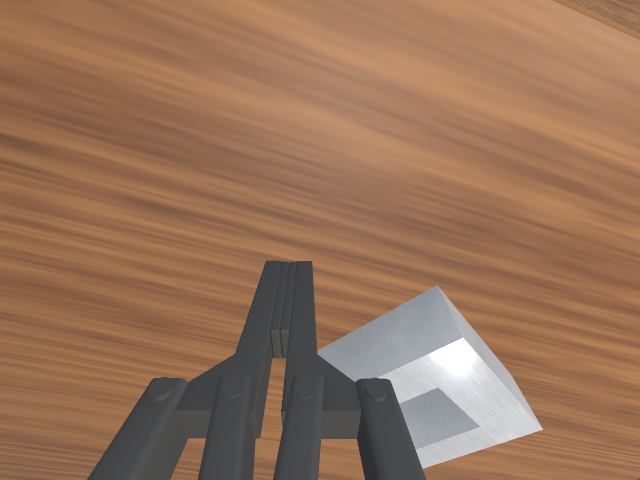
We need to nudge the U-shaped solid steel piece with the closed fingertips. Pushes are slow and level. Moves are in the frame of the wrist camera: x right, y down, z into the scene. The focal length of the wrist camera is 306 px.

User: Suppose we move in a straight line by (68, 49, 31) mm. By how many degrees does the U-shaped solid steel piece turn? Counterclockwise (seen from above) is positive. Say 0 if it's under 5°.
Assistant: -13

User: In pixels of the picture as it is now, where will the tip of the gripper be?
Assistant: (442, 372)

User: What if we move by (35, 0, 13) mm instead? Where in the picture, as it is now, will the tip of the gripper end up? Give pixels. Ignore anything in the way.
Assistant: (378, 270)

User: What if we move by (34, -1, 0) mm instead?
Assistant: (384, 270)
